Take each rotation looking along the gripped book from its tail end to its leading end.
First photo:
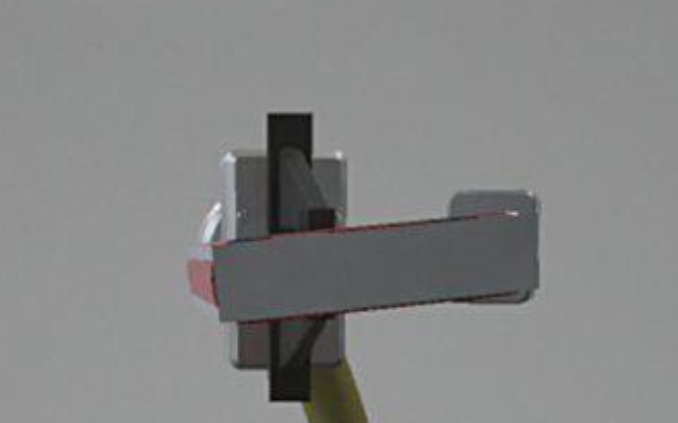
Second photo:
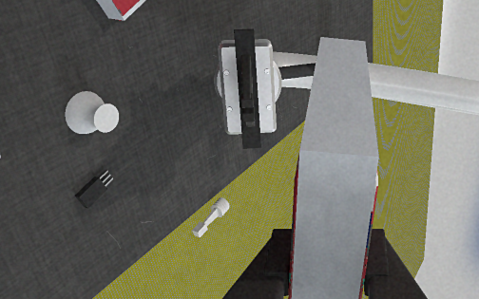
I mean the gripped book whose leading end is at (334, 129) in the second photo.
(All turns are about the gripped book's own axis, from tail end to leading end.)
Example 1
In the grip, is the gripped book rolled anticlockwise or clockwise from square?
Clockwise
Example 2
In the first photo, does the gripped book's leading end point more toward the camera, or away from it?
Toward
